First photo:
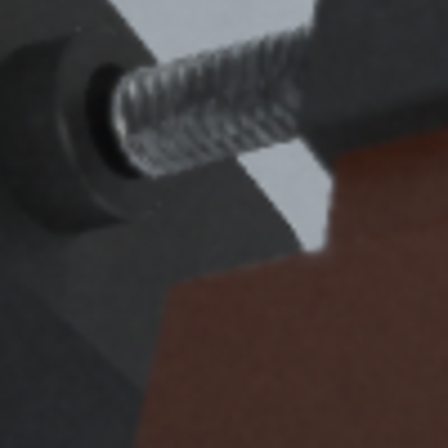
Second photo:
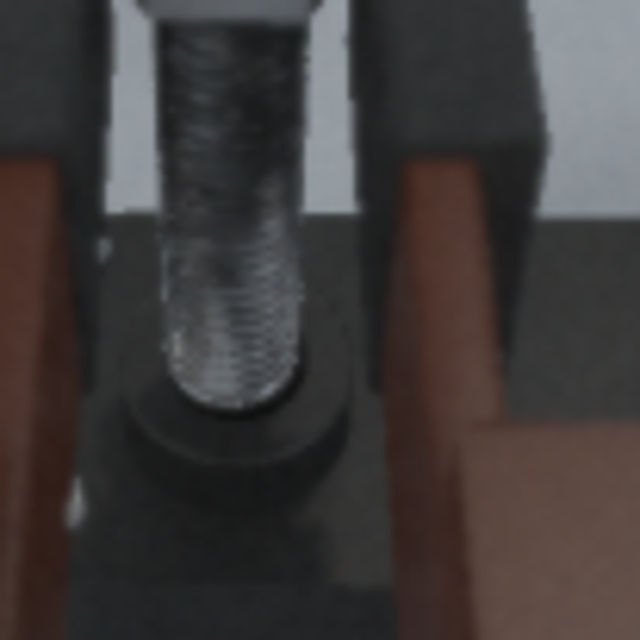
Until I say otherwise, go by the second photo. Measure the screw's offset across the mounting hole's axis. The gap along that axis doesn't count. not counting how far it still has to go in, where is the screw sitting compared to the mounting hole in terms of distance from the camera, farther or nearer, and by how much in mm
nearer, 1.5 mm
